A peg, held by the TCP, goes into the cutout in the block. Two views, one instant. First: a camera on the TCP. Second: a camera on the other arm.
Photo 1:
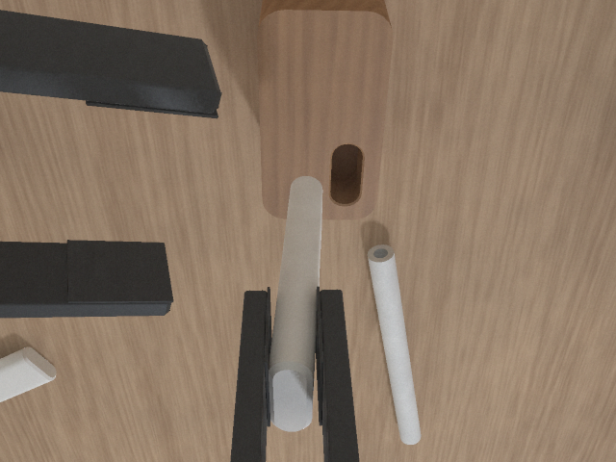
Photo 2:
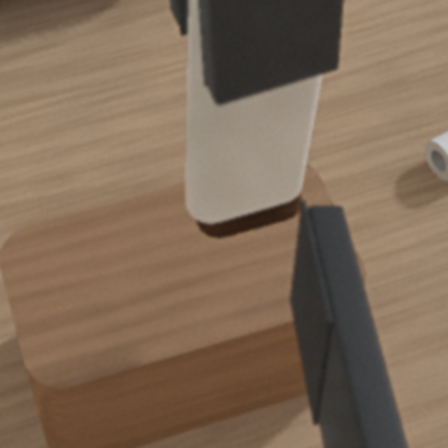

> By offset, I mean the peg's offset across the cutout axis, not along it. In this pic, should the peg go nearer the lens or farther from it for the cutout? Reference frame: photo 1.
Farther
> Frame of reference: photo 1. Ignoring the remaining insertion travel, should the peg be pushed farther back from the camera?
Yes.
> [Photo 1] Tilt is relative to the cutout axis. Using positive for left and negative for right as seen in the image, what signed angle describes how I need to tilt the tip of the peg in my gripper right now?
3°
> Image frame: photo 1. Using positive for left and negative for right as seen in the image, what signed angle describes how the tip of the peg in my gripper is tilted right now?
-3°
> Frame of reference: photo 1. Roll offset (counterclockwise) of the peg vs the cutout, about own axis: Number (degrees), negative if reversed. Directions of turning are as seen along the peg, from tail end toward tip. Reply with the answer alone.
1
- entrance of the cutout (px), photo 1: (346, 176)
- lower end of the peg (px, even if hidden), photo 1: (306, 206)
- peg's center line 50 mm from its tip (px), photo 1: (296, 330)
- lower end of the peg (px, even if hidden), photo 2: (243, 195)
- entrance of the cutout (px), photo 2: (248, 209)
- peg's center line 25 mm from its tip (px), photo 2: (251, 120)
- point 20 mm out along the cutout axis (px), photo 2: (252, 156)
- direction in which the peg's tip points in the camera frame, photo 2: [0.02, 0.58, 0.81]
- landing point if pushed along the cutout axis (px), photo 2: (238, 268)
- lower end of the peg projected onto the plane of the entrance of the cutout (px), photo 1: (306, 157)
